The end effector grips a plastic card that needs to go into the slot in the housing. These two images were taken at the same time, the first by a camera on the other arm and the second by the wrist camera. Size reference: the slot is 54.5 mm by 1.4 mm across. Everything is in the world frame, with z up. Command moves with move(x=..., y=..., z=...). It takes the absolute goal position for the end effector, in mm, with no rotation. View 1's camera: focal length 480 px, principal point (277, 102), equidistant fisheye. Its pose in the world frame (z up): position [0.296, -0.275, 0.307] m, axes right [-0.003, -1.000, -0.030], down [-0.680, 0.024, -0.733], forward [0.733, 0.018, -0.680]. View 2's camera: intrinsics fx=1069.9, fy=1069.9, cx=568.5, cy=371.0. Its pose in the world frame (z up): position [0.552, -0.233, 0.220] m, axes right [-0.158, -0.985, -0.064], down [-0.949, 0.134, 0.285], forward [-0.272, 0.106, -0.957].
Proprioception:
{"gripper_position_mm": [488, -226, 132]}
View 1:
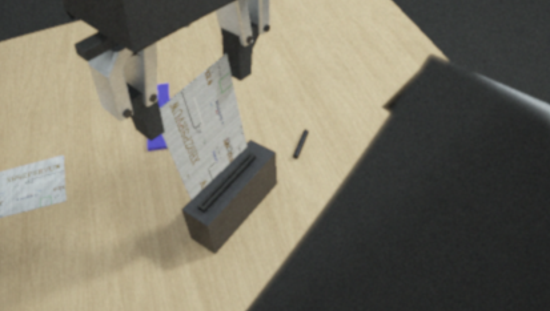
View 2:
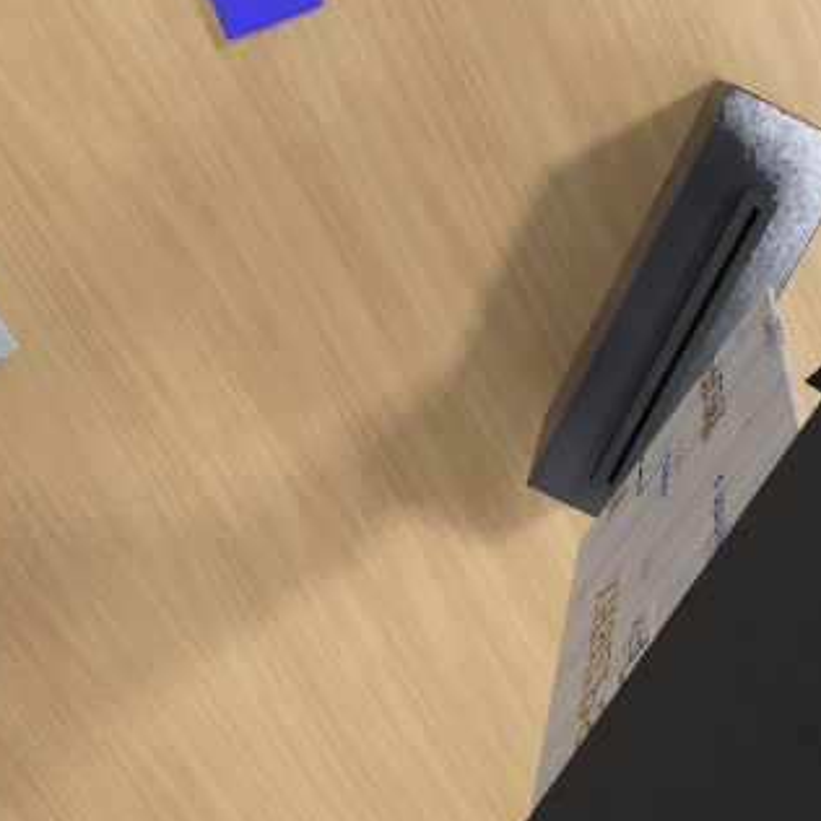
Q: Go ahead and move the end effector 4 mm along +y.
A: move(x=488, y=-222, z=132)
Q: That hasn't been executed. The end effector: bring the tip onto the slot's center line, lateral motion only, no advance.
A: move(x=495, y=-229, z=132)
